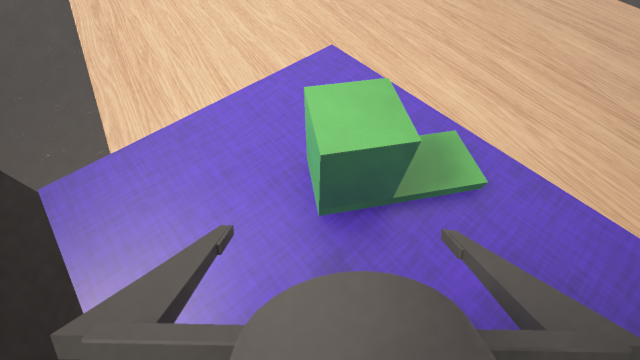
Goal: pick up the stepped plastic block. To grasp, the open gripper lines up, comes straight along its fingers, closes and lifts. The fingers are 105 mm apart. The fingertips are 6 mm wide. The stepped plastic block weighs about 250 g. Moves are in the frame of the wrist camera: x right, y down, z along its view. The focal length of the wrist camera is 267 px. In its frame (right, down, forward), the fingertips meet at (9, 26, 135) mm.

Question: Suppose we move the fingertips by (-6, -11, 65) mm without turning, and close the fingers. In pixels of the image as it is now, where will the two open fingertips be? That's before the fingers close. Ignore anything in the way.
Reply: (253, 199) and (393, 202)

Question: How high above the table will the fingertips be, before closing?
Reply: 8 mm

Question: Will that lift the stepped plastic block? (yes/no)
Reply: no

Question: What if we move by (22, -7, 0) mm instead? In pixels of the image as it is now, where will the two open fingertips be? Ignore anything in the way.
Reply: (277, 216) and (484, 220)

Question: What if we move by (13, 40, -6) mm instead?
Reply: (256, 313) and (472, 317)

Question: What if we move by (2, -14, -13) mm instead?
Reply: (230, 204) and (458, 209)

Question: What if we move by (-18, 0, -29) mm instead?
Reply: (166, 243) and (429, 248)

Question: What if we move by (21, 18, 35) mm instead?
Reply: (285, 247) and (448, 250)

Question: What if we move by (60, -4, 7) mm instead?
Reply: (351, 219) and (547, 223)
